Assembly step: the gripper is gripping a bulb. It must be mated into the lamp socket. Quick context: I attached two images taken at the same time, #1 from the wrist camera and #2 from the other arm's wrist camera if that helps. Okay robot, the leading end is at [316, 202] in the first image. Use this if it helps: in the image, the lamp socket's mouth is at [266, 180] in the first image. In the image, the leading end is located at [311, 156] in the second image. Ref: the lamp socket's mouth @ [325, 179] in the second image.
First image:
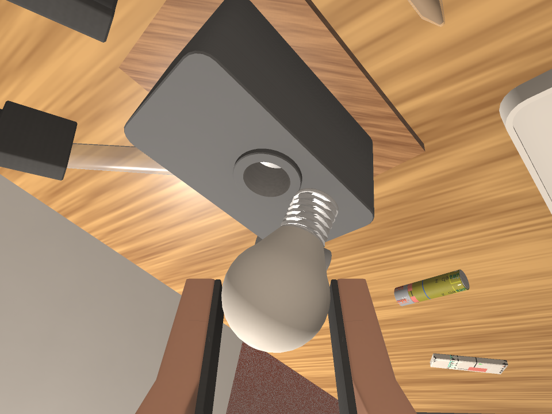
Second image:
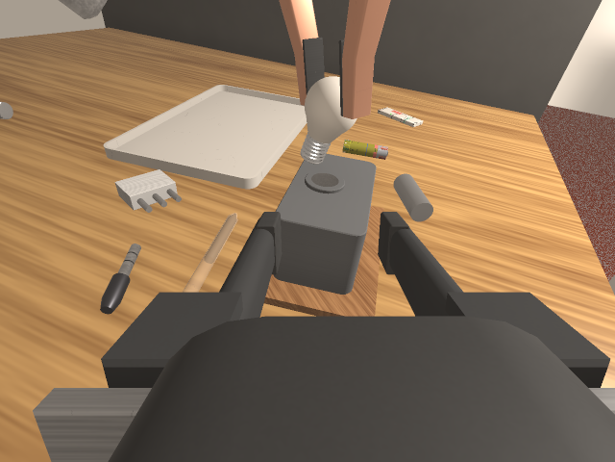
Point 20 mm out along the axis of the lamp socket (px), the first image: [255, 220]
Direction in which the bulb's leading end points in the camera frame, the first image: [0.40, -0.77, 0.50]
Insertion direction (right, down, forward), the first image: [0.17, -0.74, 0.65]
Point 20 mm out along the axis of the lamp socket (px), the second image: [329, 151]
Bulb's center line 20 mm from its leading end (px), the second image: [321, 131]
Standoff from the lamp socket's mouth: 7 mm
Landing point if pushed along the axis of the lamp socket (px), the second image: [310, 166]
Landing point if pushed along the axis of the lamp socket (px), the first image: [318, 188]
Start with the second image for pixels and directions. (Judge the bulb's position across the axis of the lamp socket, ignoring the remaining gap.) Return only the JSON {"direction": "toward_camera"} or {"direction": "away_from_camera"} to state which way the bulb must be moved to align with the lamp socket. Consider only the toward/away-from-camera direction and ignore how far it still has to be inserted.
{"direction": "toward_camera"}
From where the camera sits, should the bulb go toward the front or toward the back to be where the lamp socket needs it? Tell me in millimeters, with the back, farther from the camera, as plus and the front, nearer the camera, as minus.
-16 mm
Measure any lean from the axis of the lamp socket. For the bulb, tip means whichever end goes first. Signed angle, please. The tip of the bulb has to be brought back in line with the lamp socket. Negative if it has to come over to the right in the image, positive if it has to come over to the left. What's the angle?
-15°
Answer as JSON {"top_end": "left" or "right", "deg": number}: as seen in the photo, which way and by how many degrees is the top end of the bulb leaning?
{"top_end": "right", "deg": 15}
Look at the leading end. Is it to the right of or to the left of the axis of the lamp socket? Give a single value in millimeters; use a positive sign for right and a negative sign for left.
-11
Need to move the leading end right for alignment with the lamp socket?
Yes
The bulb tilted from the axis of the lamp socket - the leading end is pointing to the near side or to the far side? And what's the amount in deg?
7° to the far side
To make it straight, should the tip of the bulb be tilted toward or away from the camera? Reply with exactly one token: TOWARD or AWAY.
TOWARD
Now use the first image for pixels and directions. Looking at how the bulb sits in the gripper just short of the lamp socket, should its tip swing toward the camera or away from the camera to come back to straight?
Its tip should swing 9° away from the camera.
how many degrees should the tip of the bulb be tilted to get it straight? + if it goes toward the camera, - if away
-9°
